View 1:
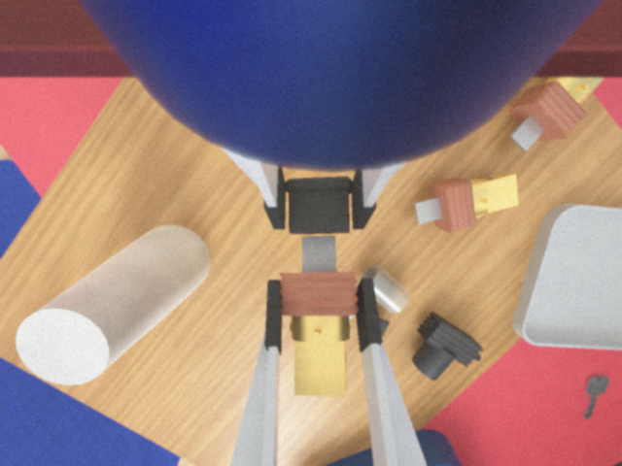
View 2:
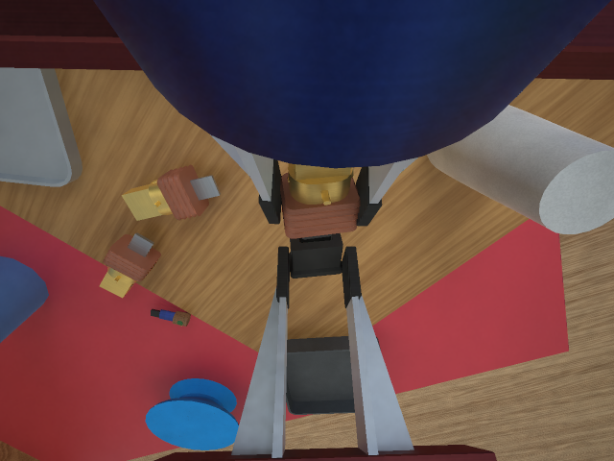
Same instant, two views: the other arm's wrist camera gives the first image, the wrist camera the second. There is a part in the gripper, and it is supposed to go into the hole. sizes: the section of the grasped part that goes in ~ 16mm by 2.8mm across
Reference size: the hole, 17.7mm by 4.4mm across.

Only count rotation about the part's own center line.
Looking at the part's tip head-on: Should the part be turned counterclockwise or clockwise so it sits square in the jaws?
Counterclockwise
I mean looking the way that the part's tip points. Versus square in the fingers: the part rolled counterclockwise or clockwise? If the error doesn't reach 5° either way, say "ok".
Counterclockwise
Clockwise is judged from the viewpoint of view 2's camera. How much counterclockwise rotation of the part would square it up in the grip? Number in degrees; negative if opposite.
-11
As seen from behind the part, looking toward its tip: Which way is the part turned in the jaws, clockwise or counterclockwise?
Counterclockwise
